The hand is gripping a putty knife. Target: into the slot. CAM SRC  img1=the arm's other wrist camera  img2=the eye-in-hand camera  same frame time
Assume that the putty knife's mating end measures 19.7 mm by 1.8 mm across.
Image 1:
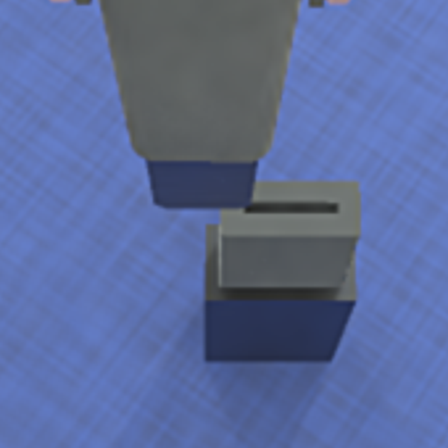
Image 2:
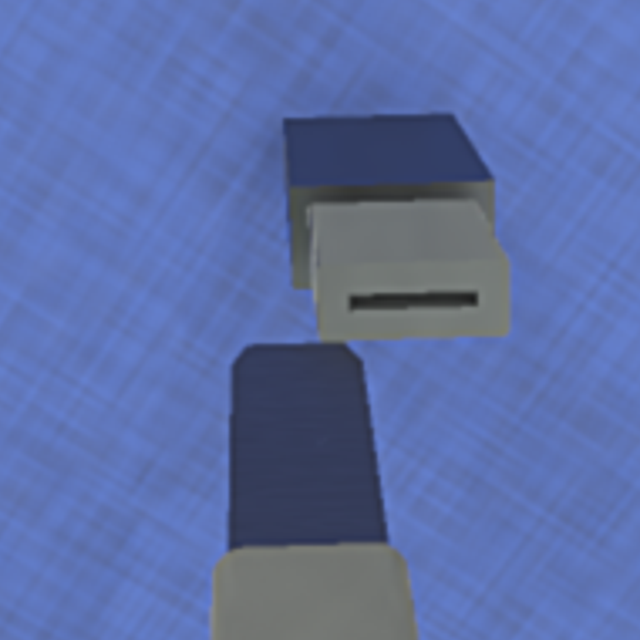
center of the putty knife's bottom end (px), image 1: [202, 207]
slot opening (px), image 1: [291, 207]
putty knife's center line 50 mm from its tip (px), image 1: [202, 153]
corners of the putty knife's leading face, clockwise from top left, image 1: [166, 205], [238, 205], [238, 209], [166, 209]
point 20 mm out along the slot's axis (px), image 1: [296, 177]
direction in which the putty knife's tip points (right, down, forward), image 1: [-0.11, 0.28, 0.95]
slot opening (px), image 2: [414, 300]
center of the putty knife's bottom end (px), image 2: [295, 345]
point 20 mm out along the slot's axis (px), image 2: [425, 337]
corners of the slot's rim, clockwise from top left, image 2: [348, 294], [478, 290], [478, 306], [349, 310]
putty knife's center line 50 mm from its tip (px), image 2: [306, 508]
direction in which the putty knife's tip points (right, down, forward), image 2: [-0.03, -0.41, 0.91]
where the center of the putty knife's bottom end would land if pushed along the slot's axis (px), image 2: [294, 325]
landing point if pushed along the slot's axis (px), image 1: [202, 222]
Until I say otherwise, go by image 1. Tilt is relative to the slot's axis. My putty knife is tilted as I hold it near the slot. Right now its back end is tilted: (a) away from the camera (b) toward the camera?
b
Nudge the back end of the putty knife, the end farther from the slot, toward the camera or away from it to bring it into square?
Away from it
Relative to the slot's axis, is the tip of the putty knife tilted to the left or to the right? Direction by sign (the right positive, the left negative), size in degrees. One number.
-1
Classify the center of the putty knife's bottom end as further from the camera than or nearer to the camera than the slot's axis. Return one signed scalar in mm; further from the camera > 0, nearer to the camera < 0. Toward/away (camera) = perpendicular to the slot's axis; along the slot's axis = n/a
-5.2
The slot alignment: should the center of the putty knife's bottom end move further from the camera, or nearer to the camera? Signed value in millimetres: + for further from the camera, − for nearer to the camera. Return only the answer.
5.2
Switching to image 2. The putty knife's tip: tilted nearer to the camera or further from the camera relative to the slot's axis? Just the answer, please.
nearer
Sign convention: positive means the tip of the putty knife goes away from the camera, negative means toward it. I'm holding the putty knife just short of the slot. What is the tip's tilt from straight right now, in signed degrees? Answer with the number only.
-7
